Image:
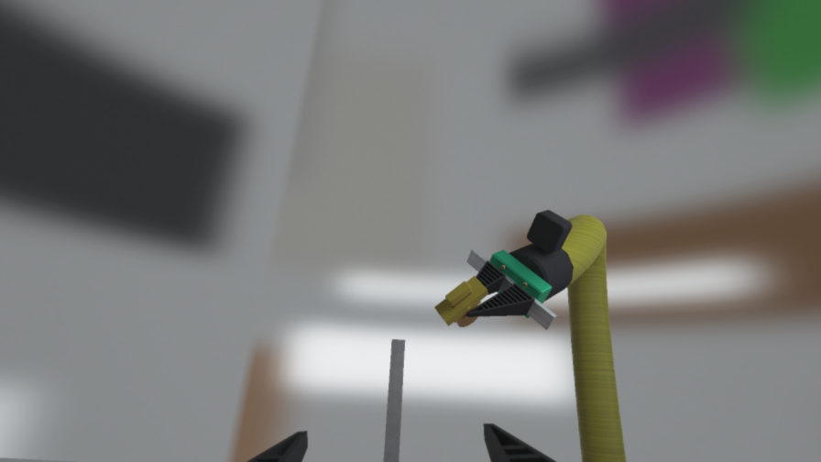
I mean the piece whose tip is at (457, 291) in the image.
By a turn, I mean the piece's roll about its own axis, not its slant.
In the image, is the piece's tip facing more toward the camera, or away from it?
Toward
